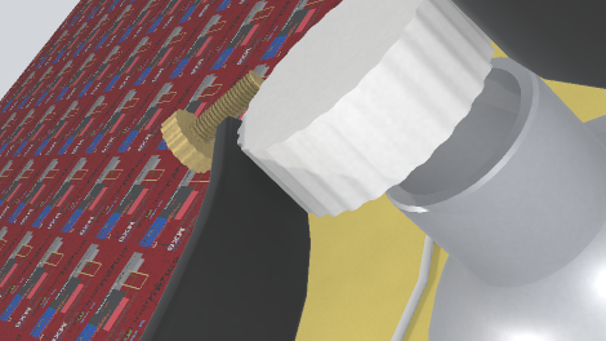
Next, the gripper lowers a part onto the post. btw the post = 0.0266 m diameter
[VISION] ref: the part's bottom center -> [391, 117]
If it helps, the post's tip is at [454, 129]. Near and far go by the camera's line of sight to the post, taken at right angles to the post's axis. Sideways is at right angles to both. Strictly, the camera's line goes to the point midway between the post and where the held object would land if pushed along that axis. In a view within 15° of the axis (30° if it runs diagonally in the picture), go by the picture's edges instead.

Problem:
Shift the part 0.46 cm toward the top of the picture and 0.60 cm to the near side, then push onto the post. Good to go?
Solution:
No. That move goes the wrong way. Swing the part's tail end 7° to the near side, pivoting on its bottom. Move the part 0.46 cm toward the top of the picture and 0.60 cm to the far side. Then guide it straight on.
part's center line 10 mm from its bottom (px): [339, 64]
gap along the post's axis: 1.14 cm
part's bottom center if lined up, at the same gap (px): [400, 77]
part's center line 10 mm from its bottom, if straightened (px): [339, 68]
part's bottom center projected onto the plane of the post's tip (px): [447, 170]
